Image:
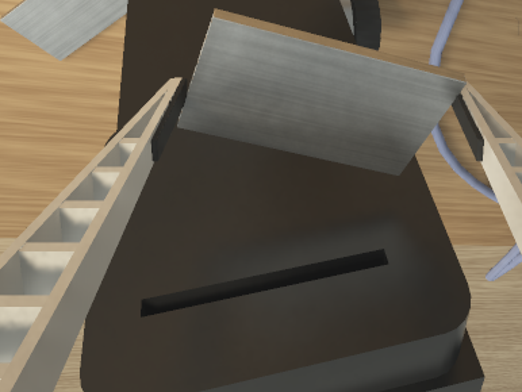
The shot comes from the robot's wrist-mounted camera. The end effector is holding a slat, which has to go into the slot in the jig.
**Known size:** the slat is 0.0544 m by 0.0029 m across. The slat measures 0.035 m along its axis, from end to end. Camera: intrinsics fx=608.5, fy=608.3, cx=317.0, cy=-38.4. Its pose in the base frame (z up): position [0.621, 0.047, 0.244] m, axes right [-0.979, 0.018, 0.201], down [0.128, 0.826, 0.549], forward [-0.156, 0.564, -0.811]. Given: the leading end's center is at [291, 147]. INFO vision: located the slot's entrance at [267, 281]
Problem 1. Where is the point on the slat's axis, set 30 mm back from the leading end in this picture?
[336, 64]
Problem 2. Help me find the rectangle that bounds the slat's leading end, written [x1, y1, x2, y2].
[176, 117, 398, 176]
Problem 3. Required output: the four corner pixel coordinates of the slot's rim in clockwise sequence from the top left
[141, 299], [384, 248], [388, 264], [140, 317]
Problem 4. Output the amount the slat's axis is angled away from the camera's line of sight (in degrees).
39°
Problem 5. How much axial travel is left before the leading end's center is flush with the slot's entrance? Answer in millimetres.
19 mm
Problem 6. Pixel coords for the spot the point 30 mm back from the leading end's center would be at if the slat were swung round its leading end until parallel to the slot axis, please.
[285, 53]
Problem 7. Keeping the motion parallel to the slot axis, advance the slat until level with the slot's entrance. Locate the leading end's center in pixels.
[295, 196]
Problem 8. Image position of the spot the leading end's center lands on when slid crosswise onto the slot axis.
[261, 232]
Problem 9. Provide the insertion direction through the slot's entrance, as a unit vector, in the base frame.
[0.00, 1.00, 0.00]
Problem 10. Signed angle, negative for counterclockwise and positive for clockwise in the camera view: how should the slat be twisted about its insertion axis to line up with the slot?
-12°
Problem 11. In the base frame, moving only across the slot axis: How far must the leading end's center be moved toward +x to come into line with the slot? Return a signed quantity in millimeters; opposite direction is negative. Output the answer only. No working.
10
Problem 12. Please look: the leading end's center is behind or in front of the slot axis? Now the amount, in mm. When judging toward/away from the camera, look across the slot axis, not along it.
behind, 21 mm
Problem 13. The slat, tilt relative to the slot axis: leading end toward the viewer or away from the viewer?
away
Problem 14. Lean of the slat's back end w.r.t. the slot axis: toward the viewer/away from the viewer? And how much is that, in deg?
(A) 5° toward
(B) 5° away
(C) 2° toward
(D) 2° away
A
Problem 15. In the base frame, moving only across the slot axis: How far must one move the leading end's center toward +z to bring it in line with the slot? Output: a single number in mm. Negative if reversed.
20
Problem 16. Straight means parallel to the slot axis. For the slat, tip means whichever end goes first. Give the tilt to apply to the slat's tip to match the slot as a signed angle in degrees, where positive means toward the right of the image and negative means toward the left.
+20°
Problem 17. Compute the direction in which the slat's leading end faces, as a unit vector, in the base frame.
[0.33, 0.94, -0.11]
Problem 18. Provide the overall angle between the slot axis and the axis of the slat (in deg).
20°
